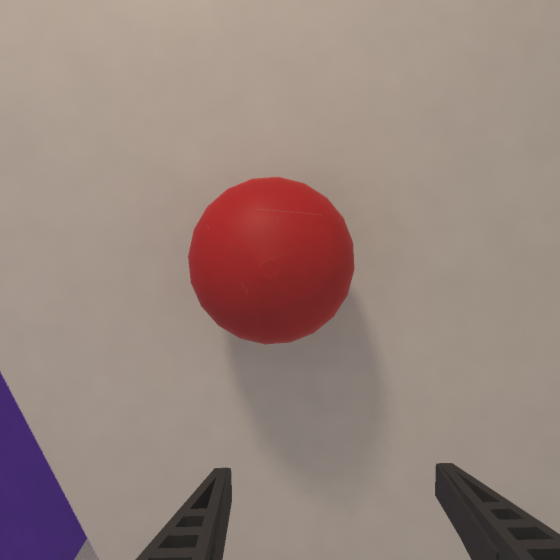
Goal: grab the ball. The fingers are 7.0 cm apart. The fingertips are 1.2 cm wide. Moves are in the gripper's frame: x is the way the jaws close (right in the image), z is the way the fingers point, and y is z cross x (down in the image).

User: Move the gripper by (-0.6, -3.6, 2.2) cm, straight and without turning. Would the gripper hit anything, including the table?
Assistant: No.
